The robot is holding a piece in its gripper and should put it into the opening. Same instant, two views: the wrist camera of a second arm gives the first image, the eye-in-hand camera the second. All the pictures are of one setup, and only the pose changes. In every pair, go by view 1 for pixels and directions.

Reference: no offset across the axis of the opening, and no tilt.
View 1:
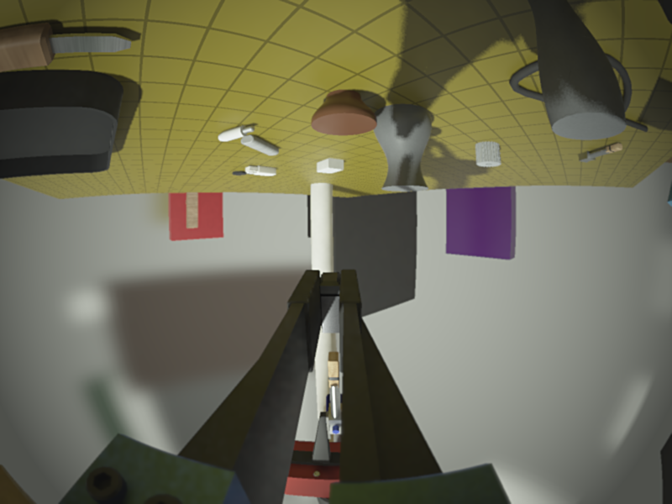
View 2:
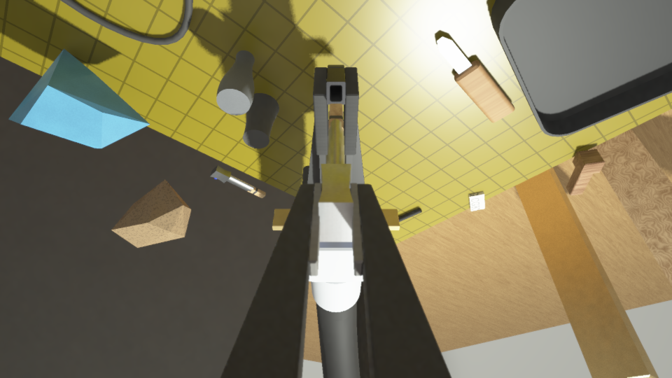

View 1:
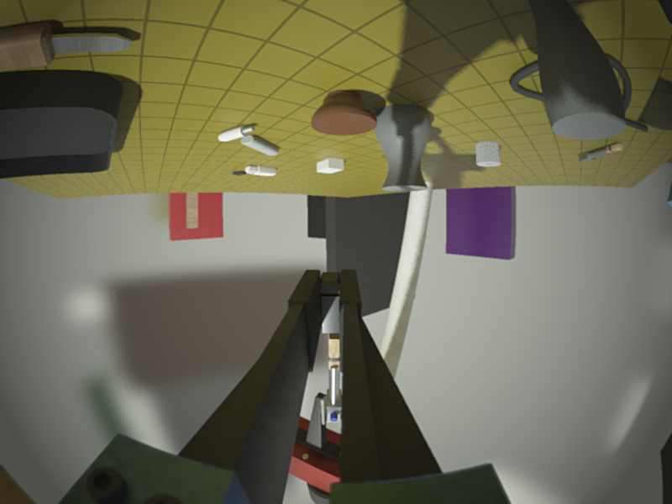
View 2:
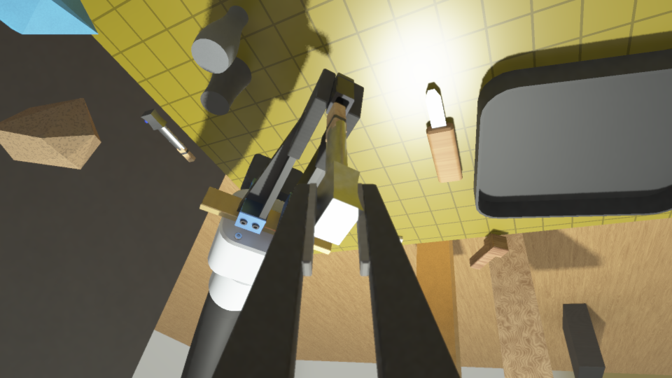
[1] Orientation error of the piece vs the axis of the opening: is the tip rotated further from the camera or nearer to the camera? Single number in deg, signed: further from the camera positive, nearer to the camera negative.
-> -1
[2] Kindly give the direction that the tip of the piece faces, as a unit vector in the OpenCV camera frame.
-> [0.01, -0.92, -0.39]

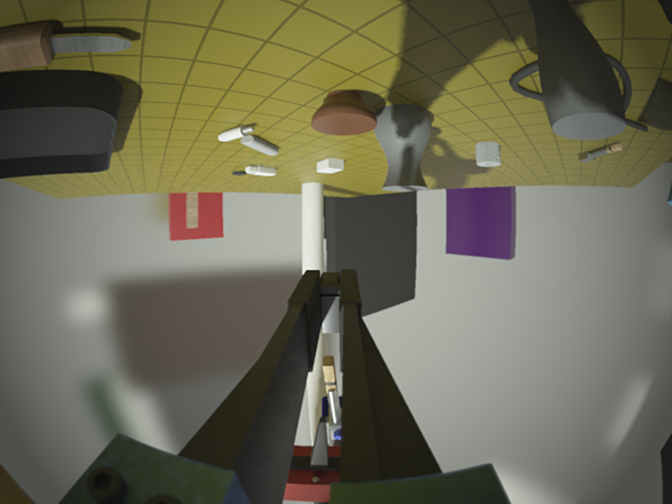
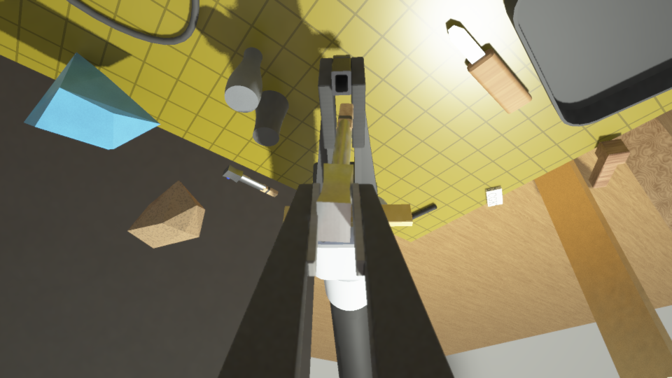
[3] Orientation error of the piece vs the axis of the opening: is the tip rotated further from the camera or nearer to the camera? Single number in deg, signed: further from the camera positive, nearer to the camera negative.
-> 0
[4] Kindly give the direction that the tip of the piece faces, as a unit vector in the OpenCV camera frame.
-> [-0.07, -0.93, -0.37]

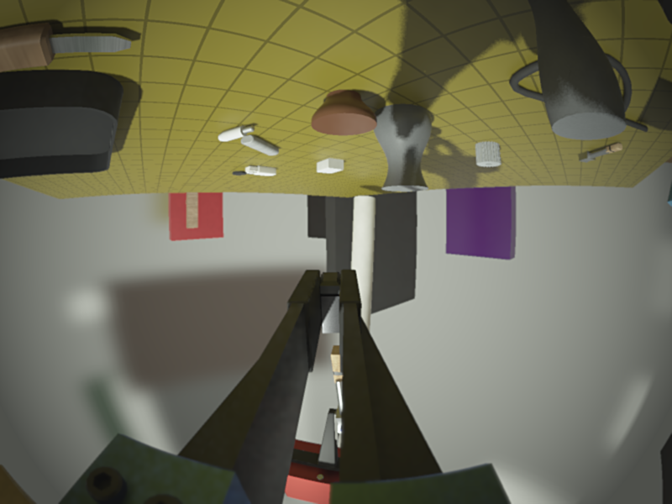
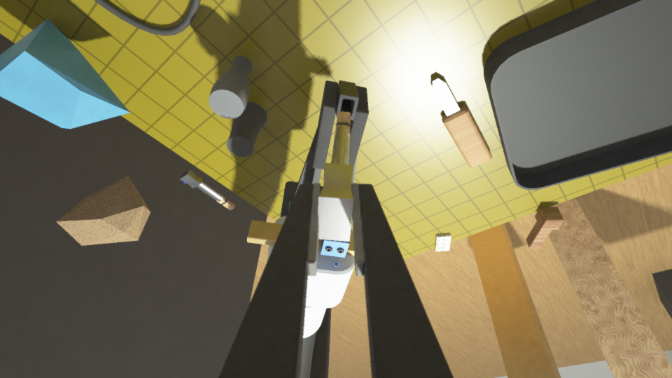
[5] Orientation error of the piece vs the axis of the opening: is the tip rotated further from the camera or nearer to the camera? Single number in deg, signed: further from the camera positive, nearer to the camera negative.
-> +2
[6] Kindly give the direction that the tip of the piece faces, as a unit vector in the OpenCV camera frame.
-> [-0.09, -0.93, -0.35]

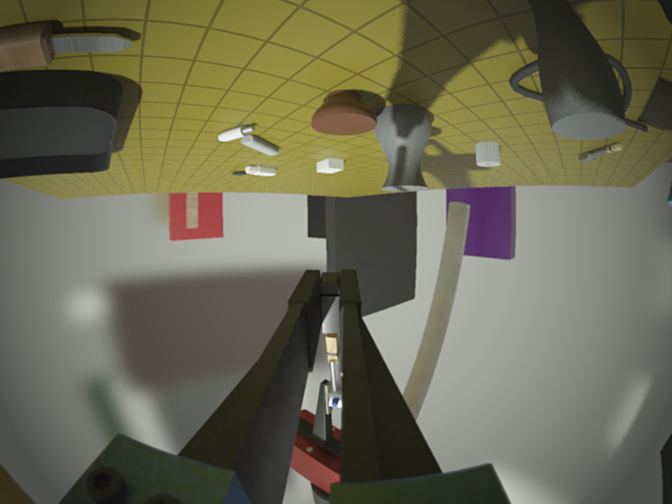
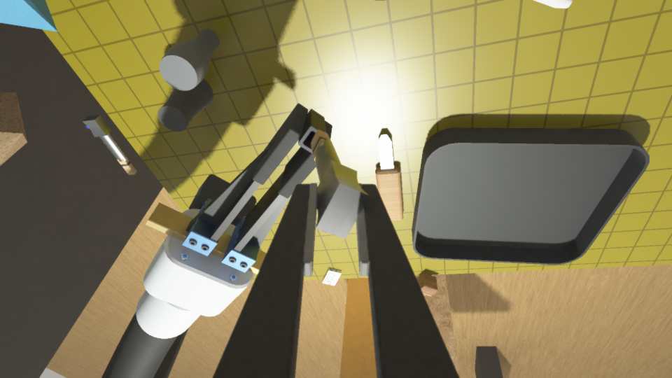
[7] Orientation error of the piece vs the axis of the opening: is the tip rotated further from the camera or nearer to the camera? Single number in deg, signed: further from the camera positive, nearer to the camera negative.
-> -9
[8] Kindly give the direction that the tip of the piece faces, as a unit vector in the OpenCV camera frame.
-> [-0.04, -0.86, -0.51]
